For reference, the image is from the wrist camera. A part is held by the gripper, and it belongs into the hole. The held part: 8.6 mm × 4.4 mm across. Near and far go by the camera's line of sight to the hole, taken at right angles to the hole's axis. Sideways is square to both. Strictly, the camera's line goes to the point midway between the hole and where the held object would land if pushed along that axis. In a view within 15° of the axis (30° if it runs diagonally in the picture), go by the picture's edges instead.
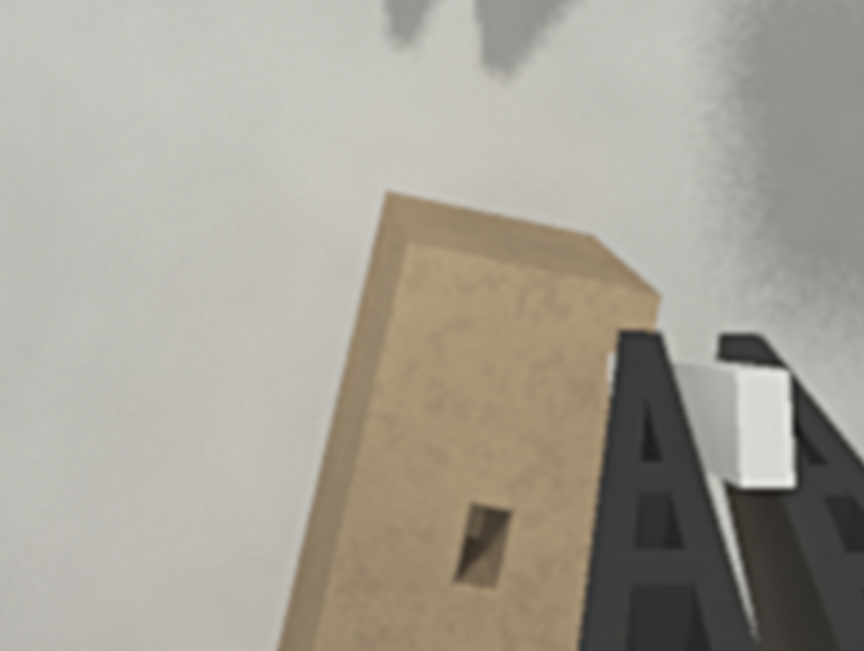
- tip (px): [627, 394]
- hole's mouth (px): [484, 548]
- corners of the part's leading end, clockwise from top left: [608, 353], [645, 353], [646, 435], [608, 435]
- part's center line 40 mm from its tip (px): [735, 420]
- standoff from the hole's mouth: 26 mm
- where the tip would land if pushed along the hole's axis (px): [579, 334]
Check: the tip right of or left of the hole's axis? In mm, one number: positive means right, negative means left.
24
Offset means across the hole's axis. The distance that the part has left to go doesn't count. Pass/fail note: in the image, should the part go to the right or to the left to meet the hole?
To the left
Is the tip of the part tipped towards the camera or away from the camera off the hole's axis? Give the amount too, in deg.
away, 12°
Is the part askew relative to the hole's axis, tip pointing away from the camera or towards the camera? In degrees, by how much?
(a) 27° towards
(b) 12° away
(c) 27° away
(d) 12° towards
b
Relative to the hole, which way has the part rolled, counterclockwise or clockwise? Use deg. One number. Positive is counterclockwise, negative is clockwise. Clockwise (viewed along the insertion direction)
10
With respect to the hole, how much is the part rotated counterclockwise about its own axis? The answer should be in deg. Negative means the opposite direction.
10
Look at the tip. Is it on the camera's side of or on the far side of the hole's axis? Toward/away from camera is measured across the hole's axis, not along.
camera's side
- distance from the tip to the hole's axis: 29 mm
